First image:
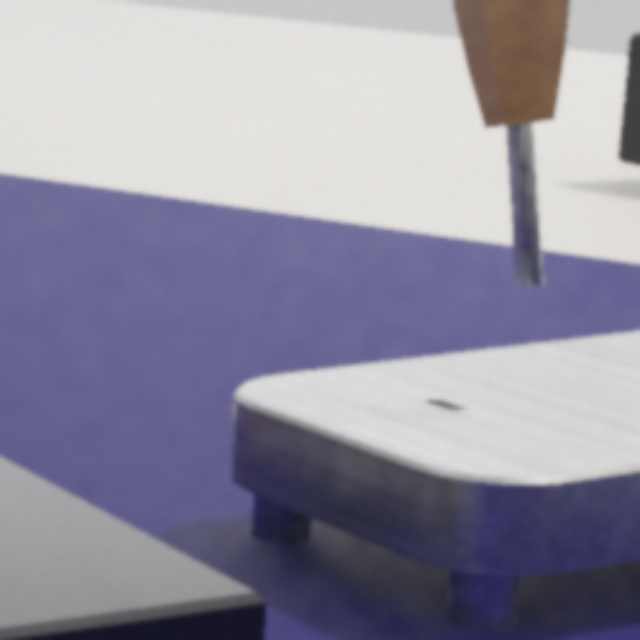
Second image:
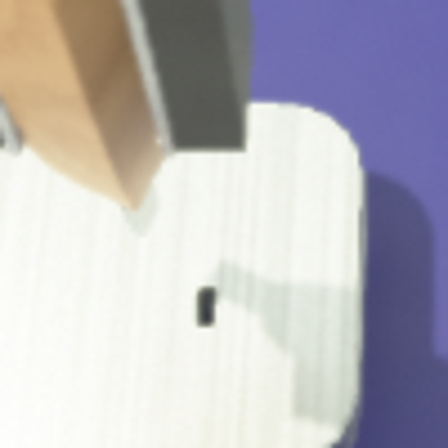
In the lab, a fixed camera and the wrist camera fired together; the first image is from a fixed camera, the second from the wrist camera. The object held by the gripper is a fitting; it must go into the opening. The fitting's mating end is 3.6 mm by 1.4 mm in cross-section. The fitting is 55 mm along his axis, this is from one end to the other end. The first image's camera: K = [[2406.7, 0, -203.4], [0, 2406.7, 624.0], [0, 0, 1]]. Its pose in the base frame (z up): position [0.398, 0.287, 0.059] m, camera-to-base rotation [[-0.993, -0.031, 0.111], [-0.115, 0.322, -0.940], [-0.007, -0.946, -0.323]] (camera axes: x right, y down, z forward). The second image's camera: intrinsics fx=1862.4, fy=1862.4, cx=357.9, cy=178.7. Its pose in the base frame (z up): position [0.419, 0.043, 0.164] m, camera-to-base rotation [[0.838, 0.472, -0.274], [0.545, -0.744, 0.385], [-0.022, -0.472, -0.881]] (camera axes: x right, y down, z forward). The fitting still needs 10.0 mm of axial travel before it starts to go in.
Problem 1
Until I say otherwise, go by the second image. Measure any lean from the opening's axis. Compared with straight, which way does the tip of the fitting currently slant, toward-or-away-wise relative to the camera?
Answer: Away from the camera

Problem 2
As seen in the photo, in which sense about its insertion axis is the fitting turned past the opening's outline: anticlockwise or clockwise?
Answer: clockwise

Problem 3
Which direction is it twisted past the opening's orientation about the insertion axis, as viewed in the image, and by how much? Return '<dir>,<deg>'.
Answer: clockwise,23

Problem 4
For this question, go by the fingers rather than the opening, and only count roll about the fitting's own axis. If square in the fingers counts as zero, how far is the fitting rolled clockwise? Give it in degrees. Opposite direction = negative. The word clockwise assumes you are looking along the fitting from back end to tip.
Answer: 23

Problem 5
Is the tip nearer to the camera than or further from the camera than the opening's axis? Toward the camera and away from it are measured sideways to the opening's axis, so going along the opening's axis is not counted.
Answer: further

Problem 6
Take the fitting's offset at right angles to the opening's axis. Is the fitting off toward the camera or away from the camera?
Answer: away from the camera
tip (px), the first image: (529, 285)
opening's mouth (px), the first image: (445, 404)
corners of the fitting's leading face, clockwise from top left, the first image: (513, 286), (531, 284), (545, 285), (528, 287)
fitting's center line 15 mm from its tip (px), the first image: (517, 94)
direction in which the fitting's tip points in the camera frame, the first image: [0.11, 0.98, 0.16]
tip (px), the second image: (146, 218)
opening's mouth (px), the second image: (205, 306)
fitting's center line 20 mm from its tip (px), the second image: (117, 147)
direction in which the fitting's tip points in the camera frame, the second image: [0.00, 0.29, 0.96]
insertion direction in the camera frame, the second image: [0.02, 0.47, 0.88]
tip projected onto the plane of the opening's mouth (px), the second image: (159, 269)
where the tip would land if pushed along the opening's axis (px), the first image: (518, 408)
